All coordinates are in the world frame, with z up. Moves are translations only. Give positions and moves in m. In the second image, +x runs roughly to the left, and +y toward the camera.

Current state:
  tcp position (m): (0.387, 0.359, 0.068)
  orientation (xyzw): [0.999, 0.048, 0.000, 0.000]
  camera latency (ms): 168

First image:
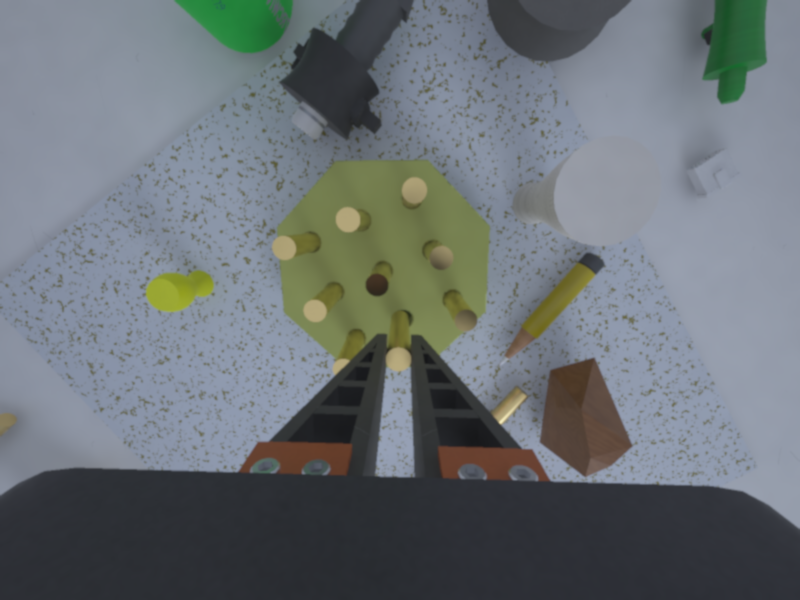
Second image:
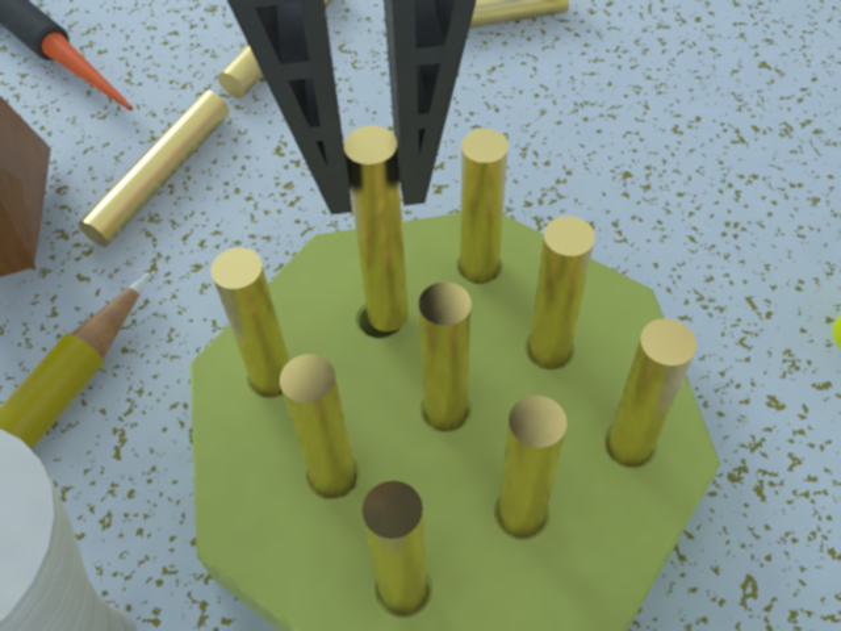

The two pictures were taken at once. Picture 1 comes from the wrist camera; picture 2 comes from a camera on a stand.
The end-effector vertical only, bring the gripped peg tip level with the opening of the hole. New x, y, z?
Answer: (0.387, 0.359, 0.066)
